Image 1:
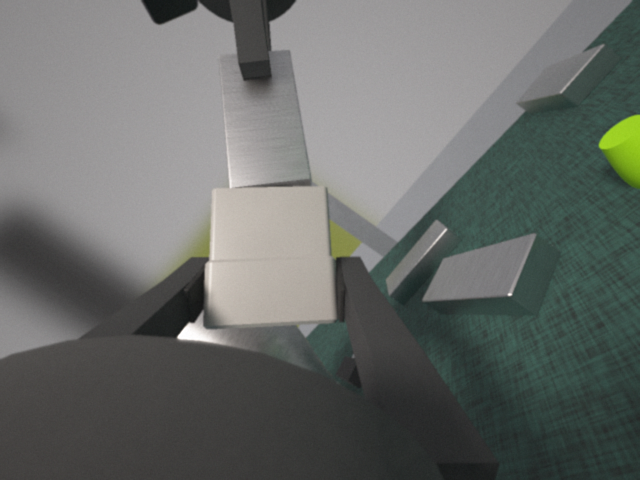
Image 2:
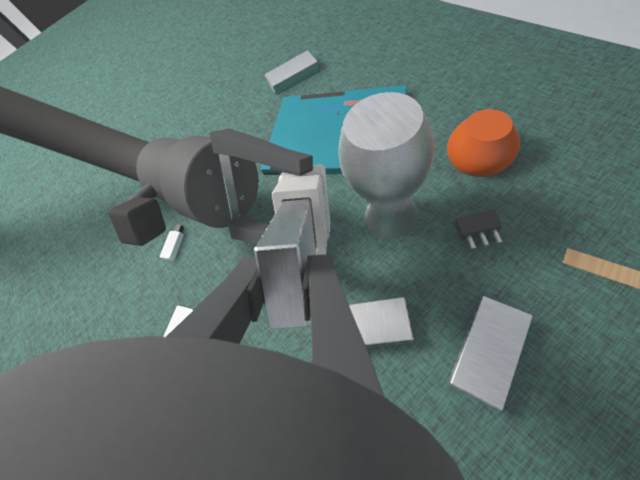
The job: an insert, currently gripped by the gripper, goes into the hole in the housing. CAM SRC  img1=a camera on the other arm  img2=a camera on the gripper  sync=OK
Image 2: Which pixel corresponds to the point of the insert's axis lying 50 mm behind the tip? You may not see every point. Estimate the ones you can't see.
(290, 260)
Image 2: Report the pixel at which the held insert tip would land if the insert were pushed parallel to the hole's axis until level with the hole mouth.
(300, 226)
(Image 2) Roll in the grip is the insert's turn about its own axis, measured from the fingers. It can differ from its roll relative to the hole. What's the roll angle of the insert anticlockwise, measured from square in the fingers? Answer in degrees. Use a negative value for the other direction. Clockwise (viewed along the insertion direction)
+3
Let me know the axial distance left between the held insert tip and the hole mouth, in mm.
3.5 mm
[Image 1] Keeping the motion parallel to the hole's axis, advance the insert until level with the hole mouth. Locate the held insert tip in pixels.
(272, 199)
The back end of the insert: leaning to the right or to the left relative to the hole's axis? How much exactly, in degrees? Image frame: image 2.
0 deg
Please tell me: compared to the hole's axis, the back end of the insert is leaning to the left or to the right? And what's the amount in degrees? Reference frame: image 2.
0 deg
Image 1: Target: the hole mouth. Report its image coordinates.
(273, 199)
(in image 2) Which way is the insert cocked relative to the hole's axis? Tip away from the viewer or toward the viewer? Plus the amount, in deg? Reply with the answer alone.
Away, 7 deg
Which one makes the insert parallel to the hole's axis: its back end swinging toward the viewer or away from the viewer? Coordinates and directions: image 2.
Away
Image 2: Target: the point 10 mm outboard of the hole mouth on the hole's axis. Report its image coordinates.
(298, 233)
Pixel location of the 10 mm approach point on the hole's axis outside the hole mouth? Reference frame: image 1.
(272, 180)
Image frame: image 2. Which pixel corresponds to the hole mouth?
(300, 226)
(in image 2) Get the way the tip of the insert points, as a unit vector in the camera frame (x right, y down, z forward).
[0.02, -0.35, 0.94]
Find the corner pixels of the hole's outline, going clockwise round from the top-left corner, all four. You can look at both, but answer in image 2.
(281, 199), (310, 196), (317, 252), (290, 253)
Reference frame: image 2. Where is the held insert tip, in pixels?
(299, 228)
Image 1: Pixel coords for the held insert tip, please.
(272, 193)
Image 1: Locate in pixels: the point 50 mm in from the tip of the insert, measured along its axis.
(262, 108)
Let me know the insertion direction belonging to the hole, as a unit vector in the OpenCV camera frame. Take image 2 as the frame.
[0.06, -0.45, 0.89]
